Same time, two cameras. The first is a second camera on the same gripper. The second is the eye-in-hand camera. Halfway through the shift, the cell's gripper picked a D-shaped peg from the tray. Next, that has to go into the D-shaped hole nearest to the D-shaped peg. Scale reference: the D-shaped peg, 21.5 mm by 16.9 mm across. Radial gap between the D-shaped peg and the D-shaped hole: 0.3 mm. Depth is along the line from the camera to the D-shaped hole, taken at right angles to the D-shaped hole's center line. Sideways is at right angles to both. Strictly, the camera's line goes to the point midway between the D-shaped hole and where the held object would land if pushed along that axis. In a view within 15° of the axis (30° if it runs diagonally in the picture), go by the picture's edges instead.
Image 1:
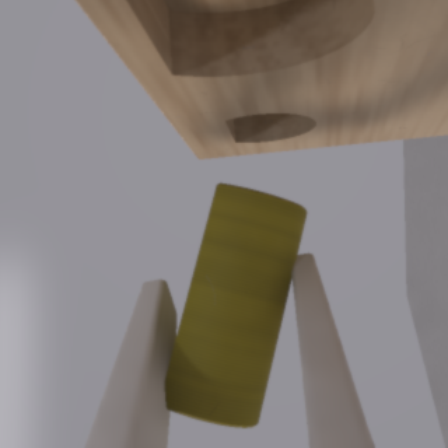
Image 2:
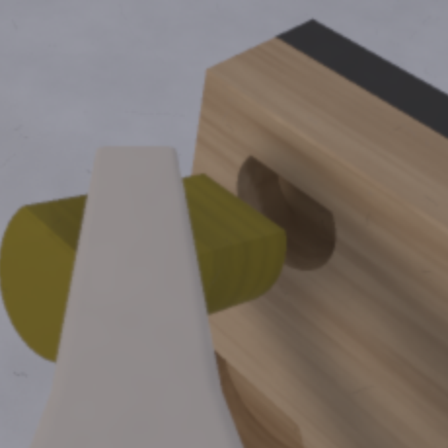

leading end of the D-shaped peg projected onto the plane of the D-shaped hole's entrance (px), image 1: [249, 130]
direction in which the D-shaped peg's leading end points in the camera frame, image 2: [0.68, 0.02, 0.73]
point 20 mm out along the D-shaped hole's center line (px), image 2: [202, 262]
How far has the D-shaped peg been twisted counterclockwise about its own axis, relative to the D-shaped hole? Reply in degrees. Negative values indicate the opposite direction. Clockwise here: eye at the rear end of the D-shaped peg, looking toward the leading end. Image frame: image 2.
+1.7
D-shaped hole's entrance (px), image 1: [261, 129]
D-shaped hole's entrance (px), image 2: [284, 211]
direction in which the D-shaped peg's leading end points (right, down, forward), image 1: [0.25, -0.94, 0.23]
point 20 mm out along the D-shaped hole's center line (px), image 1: [270, 228]
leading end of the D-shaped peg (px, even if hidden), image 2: [232, 233]
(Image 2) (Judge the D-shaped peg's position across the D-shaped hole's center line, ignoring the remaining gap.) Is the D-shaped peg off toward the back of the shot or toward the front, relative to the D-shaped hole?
Toward the front
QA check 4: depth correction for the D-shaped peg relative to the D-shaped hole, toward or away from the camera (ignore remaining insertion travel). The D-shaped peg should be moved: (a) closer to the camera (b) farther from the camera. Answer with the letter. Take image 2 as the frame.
b
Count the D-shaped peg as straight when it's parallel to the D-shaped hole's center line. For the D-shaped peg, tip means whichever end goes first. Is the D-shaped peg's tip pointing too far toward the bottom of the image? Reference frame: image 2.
Yes
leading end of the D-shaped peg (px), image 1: [254, 196]
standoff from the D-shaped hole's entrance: 13.5 mm
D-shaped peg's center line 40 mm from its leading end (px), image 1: [201, 408]
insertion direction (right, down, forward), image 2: [0.74, -0.28, 0.61]
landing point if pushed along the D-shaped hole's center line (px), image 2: [286, 199]
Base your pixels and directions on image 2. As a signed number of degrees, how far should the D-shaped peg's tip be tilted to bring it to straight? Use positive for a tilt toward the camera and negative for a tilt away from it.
+15.8°
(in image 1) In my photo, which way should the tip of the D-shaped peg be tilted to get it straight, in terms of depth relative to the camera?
Away from the camera
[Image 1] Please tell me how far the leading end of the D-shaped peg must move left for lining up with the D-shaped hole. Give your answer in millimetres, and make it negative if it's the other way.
-2.6
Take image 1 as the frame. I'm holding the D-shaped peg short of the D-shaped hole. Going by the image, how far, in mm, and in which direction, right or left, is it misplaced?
2.6 mm, left
